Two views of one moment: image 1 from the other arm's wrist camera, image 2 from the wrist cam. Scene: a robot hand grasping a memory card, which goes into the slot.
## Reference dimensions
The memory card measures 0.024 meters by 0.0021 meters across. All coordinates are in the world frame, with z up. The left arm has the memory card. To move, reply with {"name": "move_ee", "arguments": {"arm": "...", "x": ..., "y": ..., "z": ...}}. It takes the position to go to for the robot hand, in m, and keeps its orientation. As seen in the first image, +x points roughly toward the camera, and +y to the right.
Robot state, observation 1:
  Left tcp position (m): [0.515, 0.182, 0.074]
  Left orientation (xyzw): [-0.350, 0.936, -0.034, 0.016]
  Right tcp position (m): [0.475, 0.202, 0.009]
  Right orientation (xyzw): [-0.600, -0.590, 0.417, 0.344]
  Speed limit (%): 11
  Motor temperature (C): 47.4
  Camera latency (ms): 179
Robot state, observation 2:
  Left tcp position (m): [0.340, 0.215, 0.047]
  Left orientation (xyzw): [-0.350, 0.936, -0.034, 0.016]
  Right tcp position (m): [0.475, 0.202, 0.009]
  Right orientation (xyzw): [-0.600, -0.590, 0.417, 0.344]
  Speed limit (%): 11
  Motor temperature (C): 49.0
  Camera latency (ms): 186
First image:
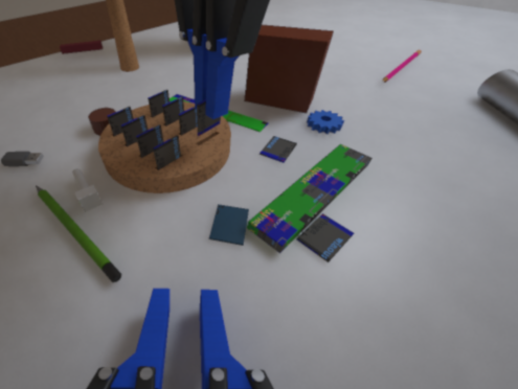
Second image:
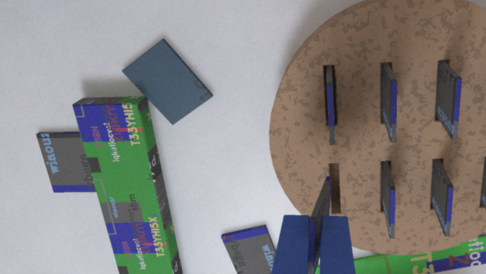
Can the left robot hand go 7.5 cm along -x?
{"name": "move_ee", "arguments": {"arm": "left", "x": 0.265, "y": 0.215, "z": 0.047}}
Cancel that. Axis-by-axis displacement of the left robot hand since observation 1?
[-0.175, 0.033, -0.027]
